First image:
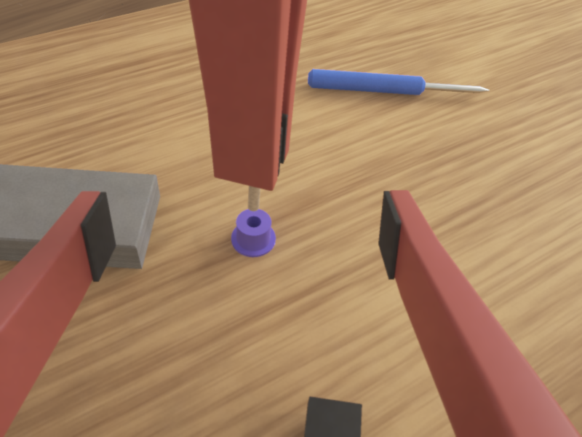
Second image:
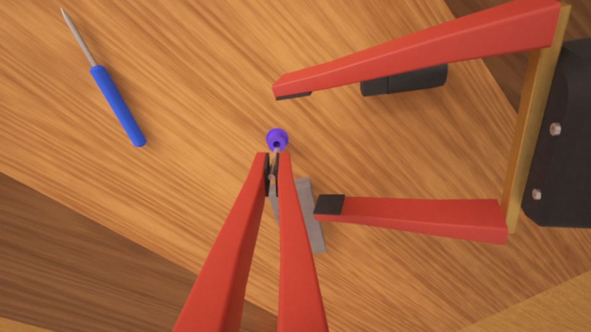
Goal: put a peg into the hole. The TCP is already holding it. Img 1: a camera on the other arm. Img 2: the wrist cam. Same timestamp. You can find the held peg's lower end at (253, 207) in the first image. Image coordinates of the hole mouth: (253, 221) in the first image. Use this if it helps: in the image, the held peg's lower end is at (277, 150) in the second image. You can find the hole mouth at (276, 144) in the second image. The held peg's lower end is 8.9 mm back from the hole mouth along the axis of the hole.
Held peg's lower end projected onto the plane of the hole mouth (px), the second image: (277, 144)
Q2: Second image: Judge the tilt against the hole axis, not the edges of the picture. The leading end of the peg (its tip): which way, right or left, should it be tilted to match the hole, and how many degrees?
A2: Left, 3.1°
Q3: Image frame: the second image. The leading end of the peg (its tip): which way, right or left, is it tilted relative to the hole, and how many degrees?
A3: Right, 3.1°
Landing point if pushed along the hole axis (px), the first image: (253, 223)
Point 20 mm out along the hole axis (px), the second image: (275, 157)
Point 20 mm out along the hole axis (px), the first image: (254, 184)
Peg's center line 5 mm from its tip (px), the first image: (253, 197)
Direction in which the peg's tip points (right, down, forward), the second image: [0.03, -0.49, 0.87]
